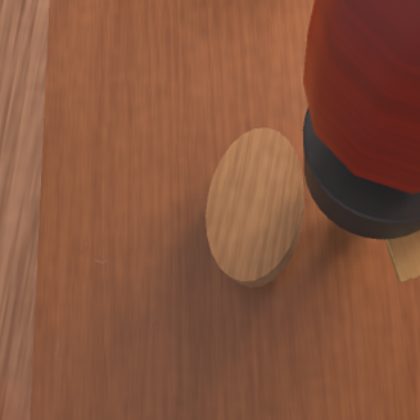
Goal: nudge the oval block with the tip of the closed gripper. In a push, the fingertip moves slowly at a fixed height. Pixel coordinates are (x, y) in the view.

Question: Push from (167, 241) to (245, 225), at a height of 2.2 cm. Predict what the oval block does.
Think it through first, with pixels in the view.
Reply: In the view, it goes mostly right.
The center of mass is at (258, 209).
The push's line passes below the center of mass.
Pushing right, below the center of mass, turns it counterclockwise.
Answer: It slides, and turns counterclockwise by about 15° (seen from above).
